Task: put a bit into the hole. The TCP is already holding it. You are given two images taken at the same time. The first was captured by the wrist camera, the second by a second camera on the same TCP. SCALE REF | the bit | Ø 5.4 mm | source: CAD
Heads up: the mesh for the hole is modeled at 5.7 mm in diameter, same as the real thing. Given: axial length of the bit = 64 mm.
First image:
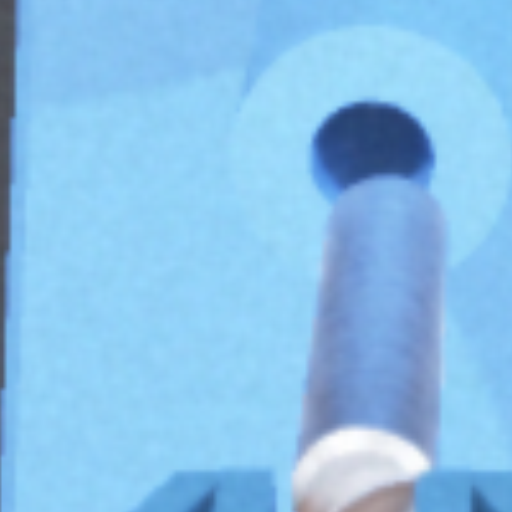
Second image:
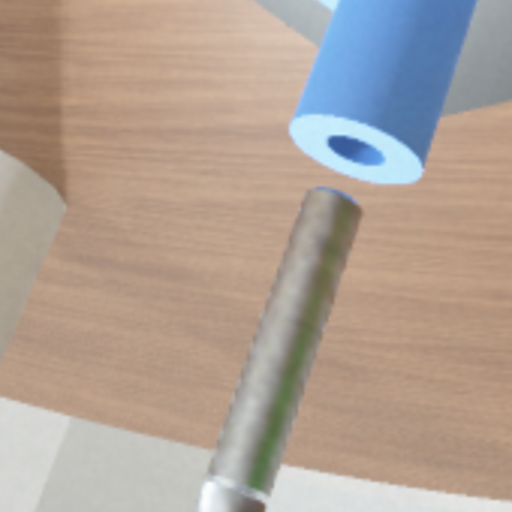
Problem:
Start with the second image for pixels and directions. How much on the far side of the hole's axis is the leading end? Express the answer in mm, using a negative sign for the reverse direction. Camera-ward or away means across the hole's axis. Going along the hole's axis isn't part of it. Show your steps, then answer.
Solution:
The second image: leading end at [335, 198], hole at [355, 150]
The first image: leading end at [387, 229], hole at [371, 160]
Let g be the gap along the axis, d the offset away from the second image's camera, and s the offset to the right in the second image
s ≈ -0.3 mm
In the second image it looks 4.8 mm out along the axis: 0.92 g + 0.39 d = 4.8
In the first image it looks 3.0 mm out along the axis: 0.34 g - 0.79 d + 0.51 s = 3.0
Solving: g = 5.8 mm, d = -1.5 mm
=> -1.5
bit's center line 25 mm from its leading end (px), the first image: [366, 461]
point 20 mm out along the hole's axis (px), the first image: [354, 325]
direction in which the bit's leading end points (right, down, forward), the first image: [0.00, -0.38, 0.93]
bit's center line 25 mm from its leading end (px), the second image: [249, 452]
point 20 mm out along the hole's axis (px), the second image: [288, 344]
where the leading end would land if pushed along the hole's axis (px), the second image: [354, 144]
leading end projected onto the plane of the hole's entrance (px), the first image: [391, 184]
